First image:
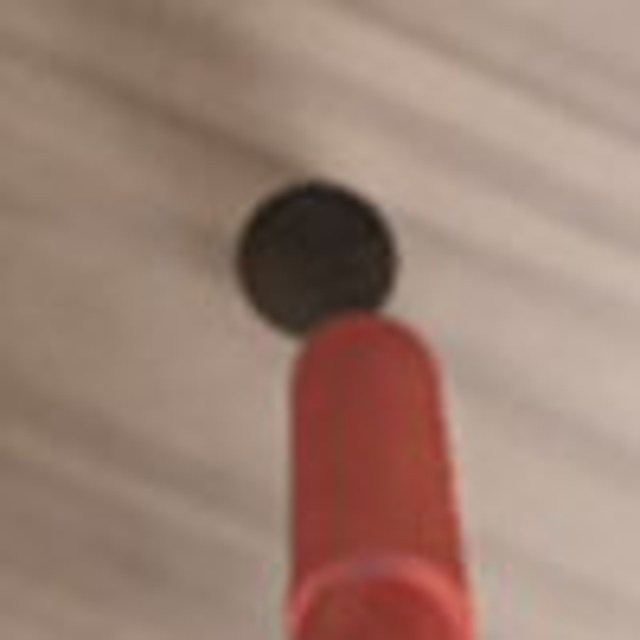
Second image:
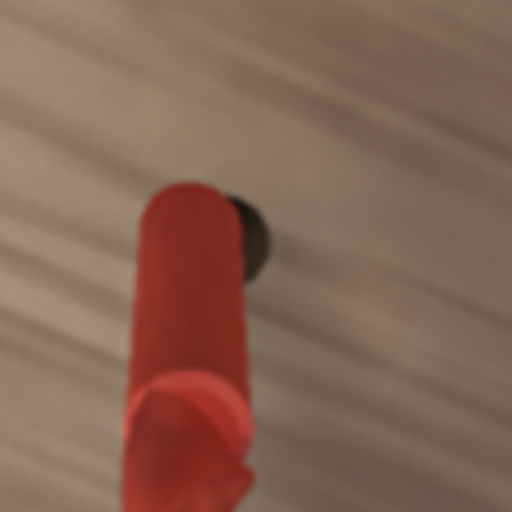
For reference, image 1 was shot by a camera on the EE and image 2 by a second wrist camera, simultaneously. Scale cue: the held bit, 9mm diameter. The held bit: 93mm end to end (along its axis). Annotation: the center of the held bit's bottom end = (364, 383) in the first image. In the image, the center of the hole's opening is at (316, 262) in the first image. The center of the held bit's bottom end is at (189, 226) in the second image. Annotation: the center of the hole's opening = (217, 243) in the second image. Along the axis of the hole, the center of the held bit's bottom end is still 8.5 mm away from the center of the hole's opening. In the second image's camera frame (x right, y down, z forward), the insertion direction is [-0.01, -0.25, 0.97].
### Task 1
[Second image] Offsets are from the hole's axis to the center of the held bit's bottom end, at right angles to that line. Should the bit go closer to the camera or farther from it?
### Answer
Farther
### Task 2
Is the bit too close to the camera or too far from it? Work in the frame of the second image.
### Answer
Too close
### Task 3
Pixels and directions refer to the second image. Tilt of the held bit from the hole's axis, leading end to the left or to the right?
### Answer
Right
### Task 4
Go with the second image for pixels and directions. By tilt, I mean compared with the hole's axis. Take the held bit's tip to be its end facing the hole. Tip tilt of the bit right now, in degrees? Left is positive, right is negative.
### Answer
-2°
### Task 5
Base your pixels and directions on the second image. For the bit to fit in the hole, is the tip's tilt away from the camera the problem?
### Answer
Yes
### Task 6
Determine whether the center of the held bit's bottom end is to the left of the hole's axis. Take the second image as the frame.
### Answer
Yes
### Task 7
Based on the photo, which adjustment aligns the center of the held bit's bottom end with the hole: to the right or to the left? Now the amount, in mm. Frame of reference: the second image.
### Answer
2.4 mm right
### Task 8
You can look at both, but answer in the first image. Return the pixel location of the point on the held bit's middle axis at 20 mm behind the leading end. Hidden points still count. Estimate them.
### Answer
(371, 495)
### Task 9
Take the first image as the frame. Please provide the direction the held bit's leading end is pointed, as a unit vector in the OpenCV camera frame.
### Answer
[-0.03, -0.41, 0.91]
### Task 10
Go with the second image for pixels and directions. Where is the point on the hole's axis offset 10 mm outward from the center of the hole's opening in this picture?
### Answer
(222, 286)
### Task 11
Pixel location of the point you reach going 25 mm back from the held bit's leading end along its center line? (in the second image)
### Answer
(189, 338)
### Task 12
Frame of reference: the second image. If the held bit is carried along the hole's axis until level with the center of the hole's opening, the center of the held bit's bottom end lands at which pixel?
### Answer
(186, 192)
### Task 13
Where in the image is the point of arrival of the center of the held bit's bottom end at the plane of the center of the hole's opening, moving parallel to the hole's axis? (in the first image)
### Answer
(366, 345)
